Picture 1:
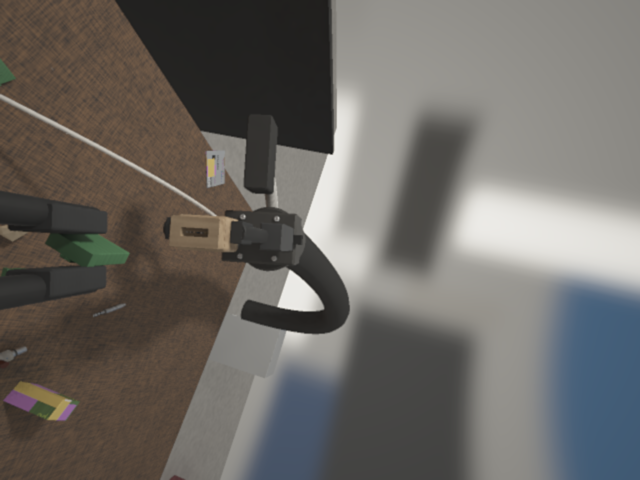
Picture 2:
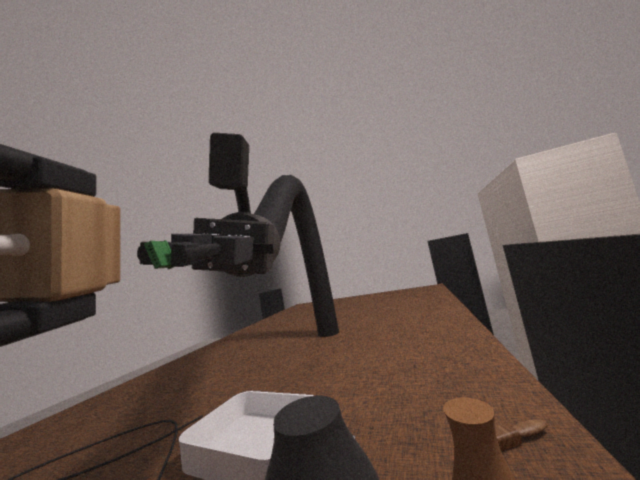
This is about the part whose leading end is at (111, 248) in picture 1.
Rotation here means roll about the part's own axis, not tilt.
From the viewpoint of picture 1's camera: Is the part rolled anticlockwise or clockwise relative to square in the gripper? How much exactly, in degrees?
Clockwise, 28°
